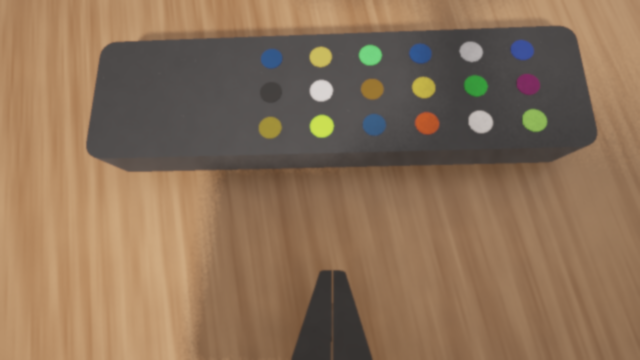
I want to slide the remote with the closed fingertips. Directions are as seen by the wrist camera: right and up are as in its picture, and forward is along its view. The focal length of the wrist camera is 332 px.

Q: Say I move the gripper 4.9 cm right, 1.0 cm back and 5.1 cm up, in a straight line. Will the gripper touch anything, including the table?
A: No

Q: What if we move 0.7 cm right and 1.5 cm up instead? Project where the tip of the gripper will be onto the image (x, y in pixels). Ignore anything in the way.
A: (356, 225)
